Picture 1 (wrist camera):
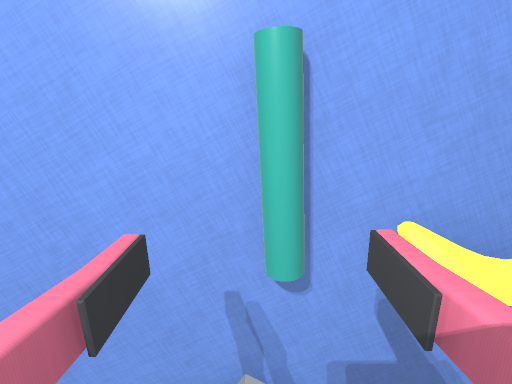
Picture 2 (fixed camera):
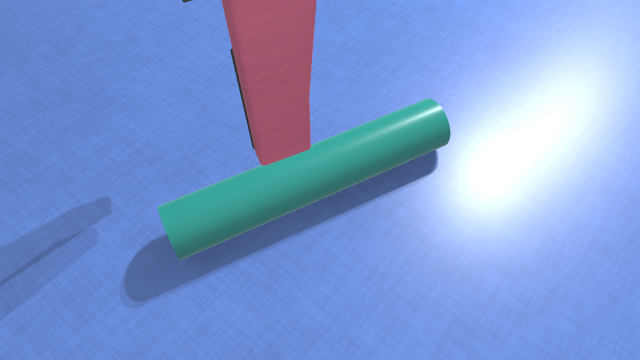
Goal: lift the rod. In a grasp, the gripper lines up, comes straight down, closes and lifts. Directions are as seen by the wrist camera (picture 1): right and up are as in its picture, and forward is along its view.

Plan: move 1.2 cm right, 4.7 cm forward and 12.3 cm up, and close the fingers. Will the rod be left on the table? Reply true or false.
false

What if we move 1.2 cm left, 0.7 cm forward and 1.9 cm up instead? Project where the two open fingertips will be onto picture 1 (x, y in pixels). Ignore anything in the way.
(128, 207) and (334, 203)

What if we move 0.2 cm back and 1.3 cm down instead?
(146, 287) and (370, 282)
